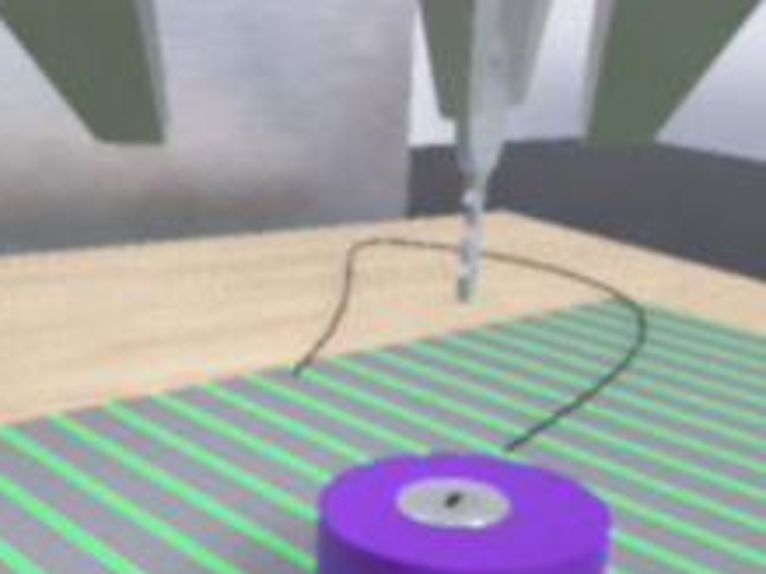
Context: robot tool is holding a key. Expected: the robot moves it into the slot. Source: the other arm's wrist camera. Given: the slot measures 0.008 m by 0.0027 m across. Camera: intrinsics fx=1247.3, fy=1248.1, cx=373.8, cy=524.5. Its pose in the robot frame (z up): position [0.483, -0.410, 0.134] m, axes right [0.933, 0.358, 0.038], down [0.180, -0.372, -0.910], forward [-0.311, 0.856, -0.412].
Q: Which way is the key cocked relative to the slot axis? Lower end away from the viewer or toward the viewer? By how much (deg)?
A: toward, 9°
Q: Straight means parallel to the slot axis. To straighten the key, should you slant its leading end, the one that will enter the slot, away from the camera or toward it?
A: away
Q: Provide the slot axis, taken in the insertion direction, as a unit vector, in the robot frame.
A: [0.00, 0.00, -1.00]
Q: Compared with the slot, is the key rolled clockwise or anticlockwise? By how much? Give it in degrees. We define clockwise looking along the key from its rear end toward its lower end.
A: Unclear from this view: probably between 33° clockwise and 11° anticlockwise. A closer look or another angle would help.
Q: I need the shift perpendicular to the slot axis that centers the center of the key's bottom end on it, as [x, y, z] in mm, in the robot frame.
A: [0.1, 1.9, 0.0]
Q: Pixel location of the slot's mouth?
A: (453, 500)
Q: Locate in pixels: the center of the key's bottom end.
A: (463, 302)
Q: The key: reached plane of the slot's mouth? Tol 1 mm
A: no
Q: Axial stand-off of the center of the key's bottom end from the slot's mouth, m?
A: 0.0432 m
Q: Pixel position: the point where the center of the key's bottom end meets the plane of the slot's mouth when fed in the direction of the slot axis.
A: (450, 503)
